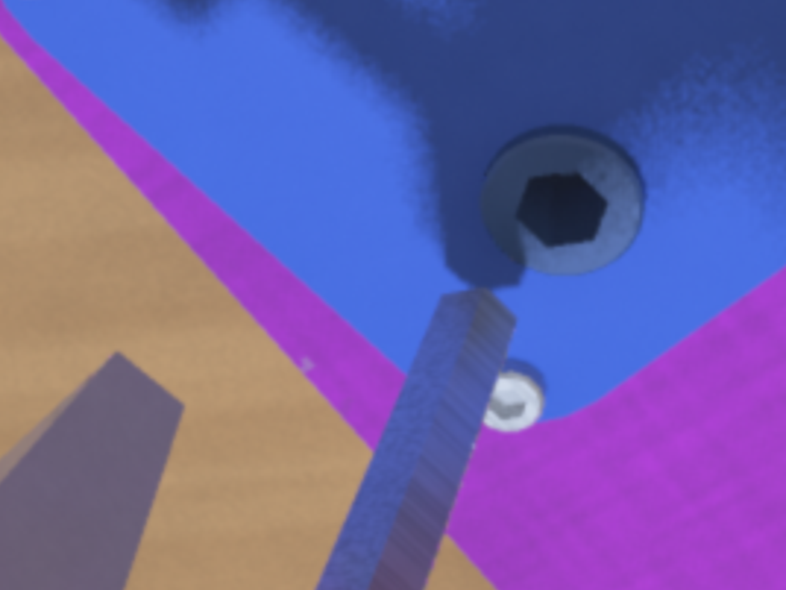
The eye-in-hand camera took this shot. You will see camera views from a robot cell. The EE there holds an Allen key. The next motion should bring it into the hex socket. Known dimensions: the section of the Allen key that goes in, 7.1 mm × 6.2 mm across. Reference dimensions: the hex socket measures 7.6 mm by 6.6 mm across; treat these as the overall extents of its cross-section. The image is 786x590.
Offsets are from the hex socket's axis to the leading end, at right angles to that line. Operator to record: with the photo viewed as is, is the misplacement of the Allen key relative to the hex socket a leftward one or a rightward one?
Leftward

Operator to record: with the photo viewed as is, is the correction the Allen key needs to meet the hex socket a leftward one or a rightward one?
Rightward

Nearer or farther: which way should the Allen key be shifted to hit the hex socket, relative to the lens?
Nearer

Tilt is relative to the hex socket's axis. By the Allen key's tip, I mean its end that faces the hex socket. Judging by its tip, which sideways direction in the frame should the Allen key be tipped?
Left

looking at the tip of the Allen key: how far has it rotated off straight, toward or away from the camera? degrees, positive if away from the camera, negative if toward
+3.4°

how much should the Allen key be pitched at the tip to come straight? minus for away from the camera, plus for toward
+3.4°
